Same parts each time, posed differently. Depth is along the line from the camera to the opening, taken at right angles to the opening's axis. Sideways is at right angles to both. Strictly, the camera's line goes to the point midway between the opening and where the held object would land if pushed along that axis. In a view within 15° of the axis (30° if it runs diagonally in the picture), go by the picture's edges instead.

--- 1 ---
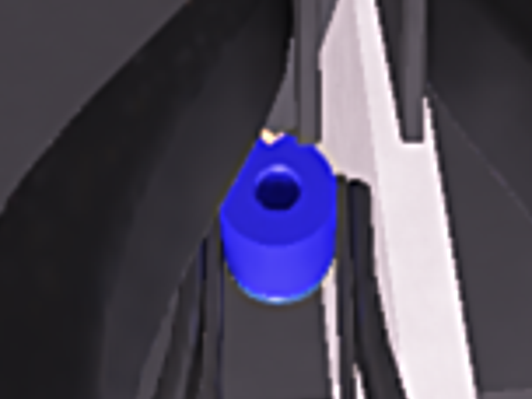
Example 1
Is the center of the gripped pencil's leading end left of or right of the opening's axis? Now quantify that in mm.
Left, 1.5 mm
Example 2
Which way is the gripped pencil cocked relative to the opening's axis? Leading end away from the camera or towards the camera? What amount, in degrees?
Away, 3°
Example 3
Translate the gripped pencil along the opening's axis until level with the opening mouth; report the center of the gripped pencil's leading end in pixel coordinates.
[269, 207]

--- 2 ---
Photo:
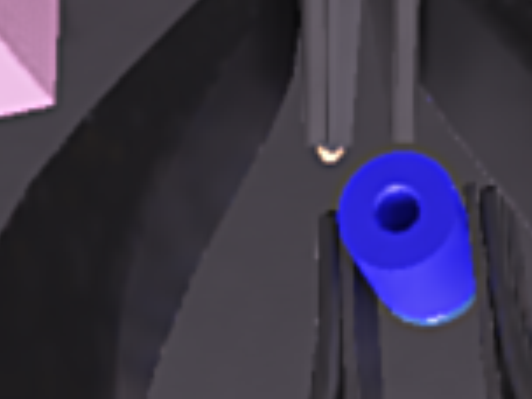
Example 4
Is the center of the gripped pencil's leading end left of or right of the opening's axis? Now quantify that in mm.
Left, 5.6 mm
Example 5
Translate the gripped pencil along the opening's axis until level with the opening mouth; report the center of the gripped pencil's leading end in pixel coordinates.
[362, 215]

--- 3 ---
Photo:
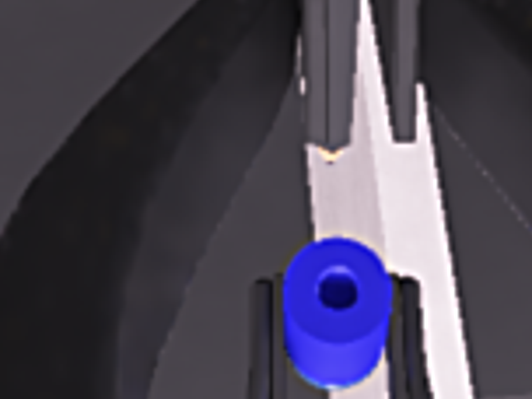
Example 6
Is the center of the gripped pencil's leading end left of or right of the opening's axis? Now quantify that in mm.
Left, 2.6 mm
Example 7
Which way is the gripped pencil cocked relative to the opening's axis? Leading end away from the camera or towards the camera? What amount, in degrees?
0°
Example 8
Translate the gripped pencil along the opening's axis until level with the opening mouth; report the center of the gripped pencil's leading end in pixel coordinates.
[323, 304]

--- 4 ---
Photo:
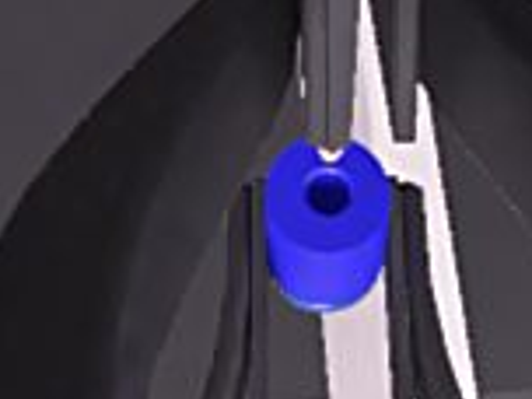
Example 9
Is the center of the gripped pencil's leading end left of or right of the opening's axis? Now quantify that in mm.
Right, 0.1 mm
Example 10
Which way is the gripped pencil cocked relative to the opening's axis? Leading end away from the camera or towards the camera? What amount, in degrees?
0°
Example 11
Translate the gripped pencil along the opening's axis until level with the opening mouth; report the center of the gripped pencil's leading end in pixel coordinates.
[328, 192]

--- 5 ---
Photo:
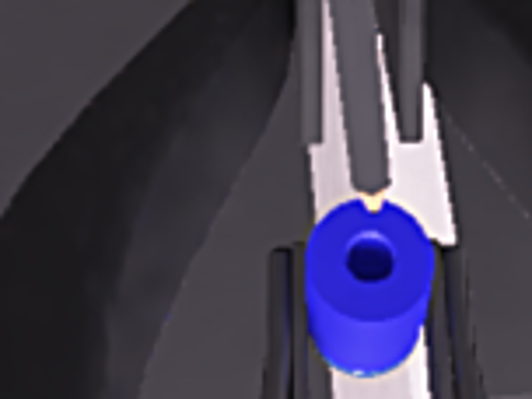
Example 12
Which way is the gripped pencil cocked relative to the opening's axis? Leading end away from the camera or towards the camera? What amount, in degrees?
Towards, 7°
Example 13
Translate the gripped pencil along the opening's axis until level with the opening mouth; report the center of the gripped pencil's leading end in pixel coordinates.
[370, 256]

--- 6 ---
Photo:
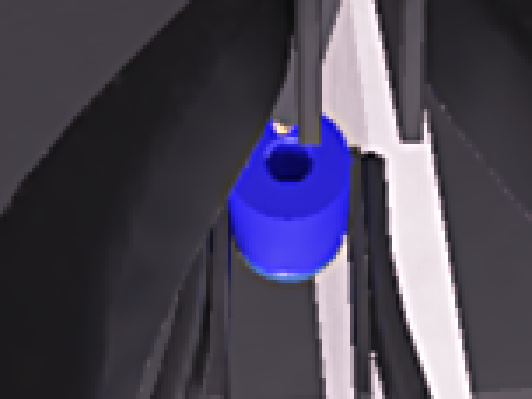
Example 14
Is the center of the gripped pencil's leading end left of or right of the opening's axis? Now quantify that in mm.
Left, 1.4 mm
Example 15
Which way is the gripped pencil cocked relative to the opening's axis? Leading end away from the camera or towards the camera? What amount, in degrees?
Away, 5°
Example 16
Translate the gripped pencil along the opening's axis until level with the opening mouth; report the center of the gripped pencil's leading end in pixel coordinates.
[280, 159]

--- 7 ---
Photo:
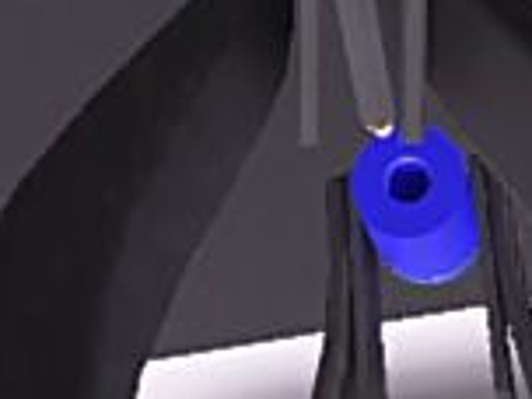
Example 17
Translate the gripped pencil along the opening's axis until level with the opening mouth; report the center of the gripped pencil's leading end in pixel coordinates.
[410, 196]
